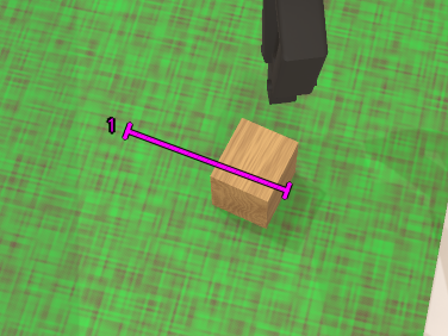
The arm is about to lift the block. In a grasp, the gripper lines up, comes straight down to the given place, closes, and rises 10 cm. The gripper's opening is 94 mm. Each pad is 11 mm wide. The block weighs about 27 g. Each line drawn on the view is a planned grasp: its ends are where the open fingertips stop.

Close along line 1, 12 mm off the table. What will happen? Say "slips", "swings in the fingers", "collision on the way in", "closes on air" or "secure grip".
secure grip
